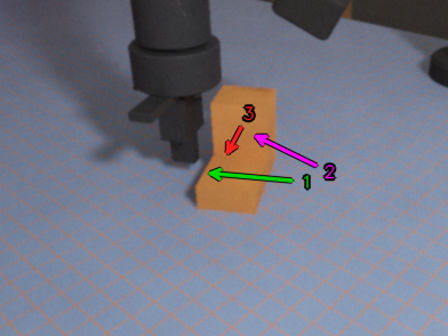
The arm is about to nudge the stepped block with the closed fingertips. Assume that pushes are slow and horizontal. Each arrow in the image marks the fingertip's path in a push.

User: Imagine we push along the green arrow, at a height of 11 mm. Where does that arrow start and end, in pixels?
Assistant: From (291, 180) to (210, 173)

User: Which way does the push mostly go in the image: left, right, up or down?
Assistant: left

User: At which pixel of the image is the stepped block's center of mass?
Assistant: (242, 146)

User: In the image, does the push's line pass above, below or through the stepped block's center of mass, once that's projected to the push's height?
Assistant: Below it

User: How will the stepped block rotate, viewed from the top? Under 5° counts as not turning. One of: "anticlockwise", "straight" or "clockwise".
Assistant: clockwise
